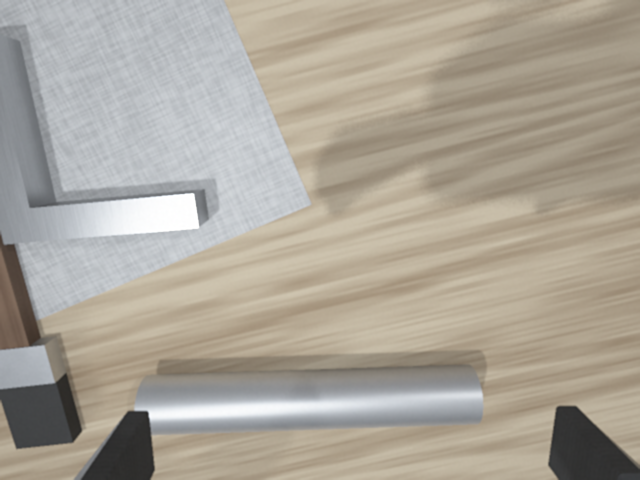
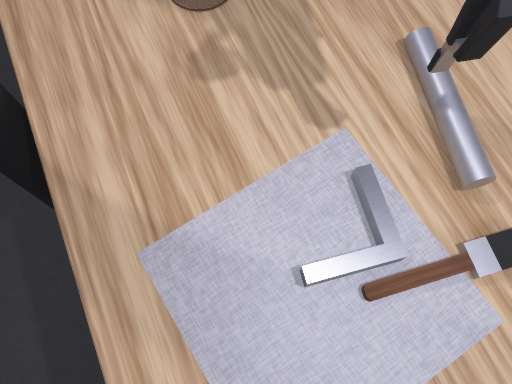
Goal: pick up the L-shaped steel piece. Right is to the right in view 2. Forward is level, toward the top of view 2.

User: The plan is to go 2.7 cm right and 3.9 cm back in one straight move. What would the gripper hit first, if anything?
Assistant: Nothing
